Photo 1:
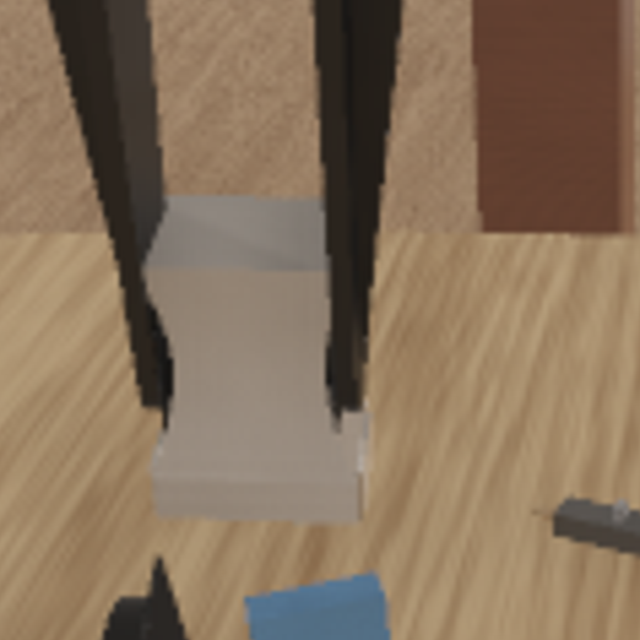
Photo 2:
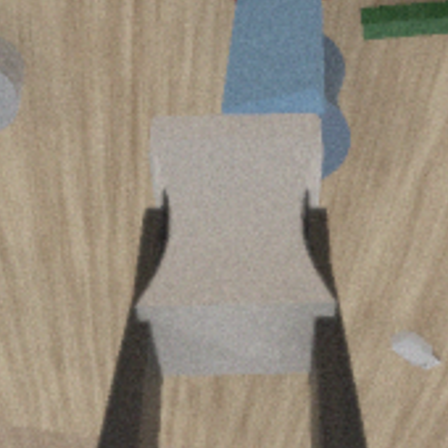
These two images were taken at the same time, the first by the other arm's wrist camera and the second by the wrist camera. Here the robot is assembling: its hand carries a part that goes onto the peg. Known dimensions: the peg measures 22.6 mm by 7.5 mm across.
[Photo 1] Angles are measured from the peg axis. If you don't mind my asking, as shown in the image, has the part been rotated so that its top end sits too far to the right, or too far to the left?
Its top end sits 3° too far to the right.
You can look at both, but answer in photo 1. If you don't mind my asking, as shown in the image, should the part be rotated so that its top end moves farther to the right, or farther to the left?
Its top end should move 3° farther to the left.
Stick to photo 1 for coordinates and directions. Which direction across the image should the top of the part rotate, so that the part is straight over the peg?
Left
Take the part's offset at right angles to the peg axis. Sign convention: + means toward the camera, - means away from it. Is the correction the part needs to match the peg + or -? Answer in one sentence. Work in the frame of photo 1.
The correction is +.
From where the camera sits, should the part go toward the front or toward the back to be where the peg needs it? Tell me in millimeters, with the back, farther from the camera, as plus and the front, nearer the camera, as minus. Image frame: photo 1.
-5.9 mm
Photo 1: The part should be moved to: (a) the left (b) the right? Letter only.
b
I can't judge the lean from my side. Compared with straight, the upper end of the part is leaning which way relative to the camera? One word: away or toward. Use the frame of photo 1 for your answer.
toward
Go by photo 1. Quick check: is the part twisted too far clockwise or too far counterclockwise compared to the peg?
clockwise
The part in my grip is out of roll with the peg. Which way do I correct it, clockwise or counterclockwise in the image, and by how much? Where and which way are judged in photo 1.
Counterclockwise, by 18°.
